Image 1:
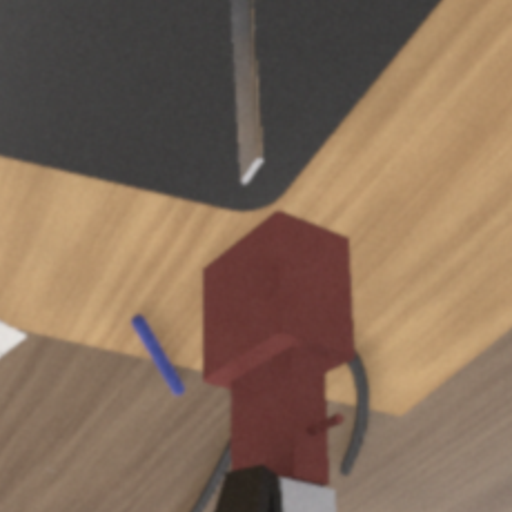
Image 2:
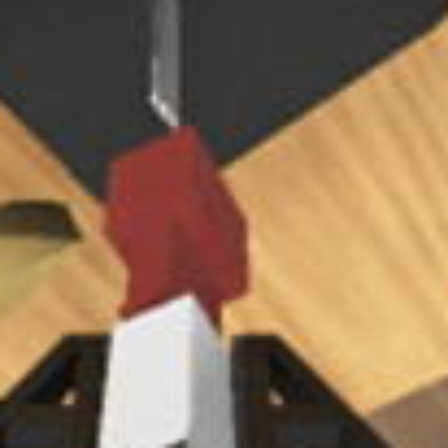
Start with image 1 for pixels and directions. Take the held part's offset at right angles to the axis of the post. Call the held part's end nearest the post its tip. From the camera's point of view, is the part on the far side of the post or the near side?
The near side
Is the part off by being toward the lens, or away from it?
Toward the lens, 3 mm.
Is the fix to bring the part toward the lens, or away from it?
Away from the lens, 3 mm.
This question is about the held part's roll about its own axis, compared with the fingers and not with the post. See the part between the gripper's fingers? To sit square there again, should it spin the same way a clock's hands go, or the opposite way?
It should spin the same way as a clock's hands, by 29°.
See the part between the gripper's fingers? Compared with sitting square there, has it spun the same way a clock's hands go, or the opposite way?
It has spun the opposite way to a clock's hands, by 29°.
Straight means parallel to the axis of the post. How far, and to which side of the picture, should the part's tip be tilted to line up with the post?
2° to the left
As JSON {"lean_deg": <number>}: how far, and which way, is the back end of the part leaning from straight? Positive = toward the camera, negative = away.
{"lean_deg": -2}
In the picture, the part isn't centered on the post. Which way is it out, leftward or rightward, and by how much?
Rightward, 2 mm
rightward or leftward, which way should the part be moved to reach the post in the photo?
leftward
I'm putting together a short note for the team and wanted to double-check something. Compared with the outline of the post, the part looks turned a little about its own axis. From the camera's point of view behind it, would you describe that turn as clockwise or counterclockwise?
Clockwise
